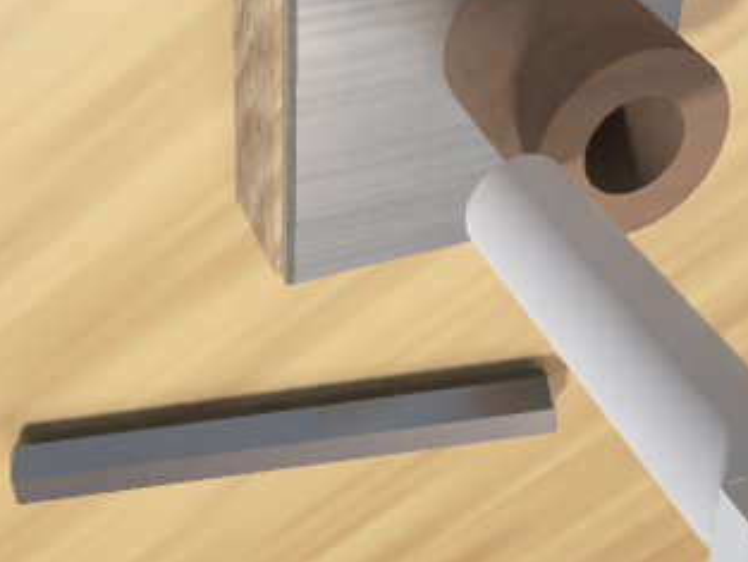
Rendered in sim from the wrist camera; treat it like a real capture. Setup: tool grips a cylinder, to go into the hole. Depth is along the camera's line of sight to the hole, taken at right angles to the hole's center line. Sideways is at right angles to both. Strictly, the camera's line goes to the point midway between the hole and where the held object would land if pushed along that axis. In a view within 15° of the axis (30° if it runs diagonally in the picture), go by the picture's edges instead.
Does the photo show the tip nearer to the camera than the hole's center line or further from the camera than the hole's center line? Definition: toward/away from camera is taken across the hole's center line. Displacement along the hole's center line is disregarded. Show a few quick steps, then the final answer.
Tip at [517, 204], hole at [635, 145]
Gap along the axis ≈ 8.1 mm
Pushed straight in, it lands at [483, 159]
Its miss has a component of 89.2 px nearer to the camera
Scale that way ≈ 6.34 px/mm
Offset = 89.2 / 6.34 = 14.1 mm
Answer: Nearer
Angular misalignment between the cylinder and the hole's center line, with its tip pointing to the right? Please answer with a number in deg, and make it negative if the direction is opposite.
-2
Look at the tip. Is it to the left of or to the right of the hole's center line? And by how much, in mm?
13.9 mm left
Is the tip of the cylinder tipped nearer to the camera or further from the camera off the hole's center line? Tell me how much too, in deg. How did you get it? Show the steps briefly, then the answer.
If it were straight, the cylinder would be seen about 47° from end-on
It's seen about 46° from end-on
Its back end leans 47 - 46 = 1° nearer to the camera, so its tip points further from the camera
Answer: 1° further
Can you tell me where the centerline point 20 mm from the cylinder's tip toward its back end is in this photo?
[622, 327]
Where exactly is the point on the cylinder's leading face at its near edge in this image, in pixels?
[488, 173]
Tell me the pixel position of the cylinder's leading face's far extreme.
[545, 234]
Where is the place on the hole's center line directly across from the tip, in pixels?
[674, 187]
